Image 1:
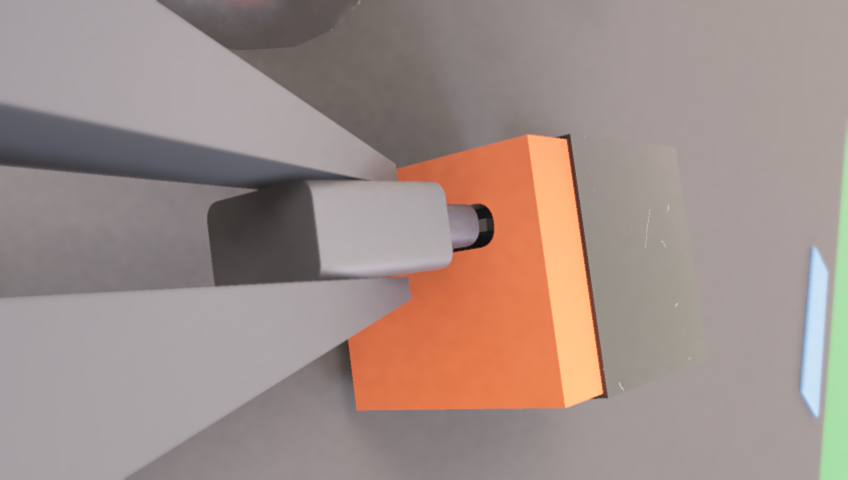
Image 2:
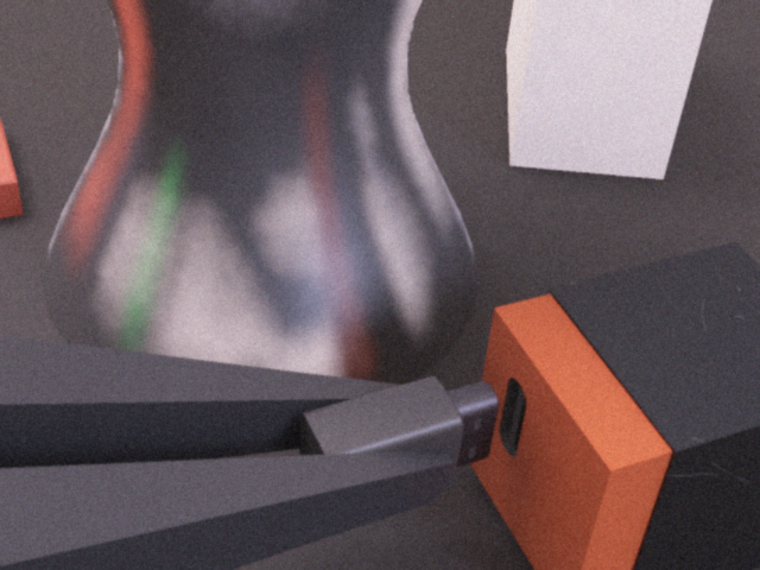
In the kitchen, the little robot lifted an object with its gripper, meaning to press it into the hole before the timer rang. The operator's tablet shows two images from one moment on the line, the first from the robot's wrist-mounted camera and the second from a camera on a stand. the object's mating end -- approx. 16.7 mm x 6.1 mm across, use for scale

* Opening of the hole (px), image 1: (448, 231)
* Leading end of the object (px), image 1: (433, 230)
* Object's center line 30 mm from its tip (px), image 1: (276, 239)
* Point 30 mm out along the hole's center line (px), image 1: (301, 237)
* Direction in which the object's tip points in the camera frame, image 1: [0.63, -0.04, 0.77]
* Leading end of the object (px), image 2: (486, 419)
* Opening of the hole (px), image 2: (512, 417)
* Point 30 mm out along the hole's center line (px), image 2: (354, 463)
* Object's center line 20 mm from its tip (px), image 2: (381, 451)
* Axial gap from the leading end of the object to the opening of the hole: 5.4 mm
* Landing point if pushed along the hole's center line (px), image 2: (513, 412)
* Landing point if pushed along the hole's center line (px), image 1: (455, 229)
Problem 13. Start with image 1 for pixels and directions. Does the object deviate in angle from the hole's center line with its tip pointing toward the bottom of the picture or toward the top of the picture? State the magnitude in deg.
Up, 1°
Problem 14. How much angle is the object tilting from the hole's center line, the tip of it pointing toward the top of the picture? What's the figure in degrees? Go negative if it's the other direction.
1
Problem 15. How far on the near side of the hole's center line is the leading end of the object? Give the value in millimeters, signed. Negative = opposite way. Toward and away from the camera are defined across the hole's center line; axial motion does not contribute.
1.5
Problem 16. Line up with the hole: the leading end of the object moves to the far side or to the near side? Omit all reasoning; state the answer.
Far side
